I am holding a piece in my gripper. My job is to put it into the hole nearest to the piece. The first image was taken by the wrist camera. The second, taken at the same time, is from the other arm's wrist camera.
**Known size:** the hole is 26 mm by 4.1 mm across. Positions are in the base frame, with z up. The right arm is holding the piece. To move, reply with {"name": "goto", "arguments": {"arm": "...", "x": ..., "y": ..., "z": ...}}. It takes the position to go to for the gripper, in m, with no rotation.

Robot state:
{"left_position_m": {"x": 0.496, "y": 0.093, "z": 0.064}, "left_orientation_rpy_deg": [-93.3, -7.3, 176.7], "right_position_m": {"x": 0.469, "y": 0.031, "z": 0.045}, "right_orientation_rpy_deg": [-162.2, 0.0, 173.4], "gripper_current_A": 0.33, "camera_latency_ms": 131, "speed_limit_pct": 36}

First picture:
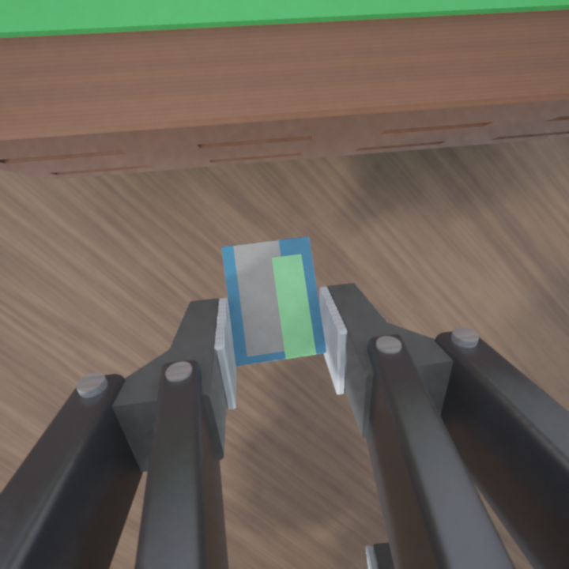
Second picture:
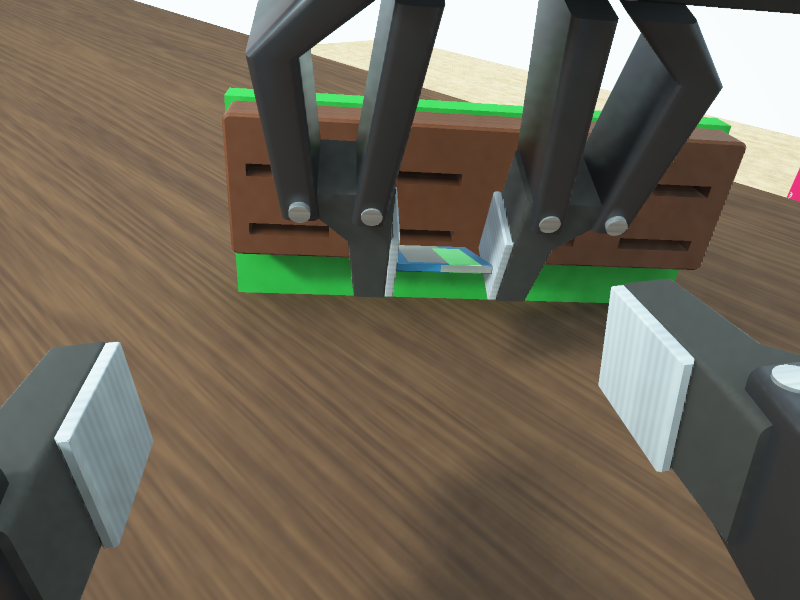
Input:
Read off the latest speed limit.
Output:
36%
